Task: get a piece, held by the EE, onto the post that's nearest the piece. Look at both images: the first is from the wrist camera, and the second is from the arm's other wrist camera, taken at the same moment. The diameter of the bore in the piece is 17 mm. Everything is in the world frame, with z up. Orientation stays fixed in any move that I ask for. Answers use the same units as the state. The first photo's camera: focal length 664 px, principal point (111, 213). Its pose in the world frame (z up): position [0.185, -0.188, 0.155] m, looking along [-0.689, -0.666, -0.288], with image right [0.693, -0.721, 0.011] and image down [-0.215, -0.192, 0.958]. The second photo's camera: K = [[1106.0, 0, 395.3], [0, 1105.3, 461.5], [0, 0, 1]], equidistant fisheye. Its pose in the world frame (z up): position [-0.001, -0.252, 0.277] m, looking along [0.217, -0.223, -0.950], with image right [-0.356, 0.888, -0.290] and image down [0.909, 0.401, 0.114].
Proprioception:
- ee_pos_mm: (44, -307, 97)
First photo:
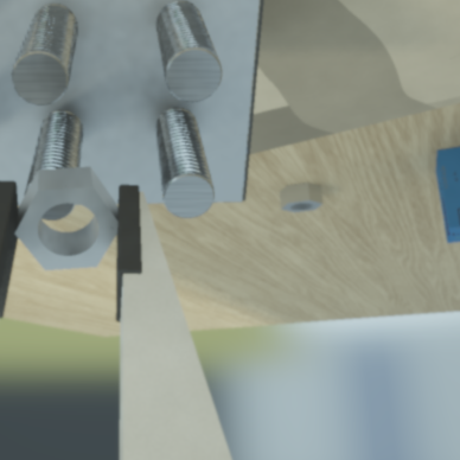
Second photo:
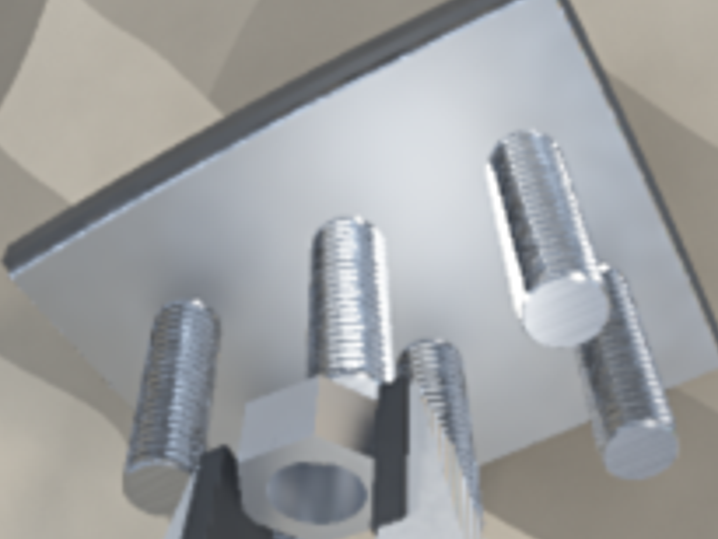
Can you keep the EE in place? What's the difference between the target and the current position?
(0, 0, 0)

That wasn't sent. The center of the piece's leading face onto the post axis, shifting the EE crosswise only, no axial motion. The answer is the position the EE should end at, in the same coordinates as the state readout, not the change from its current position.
(40, -303, 97)
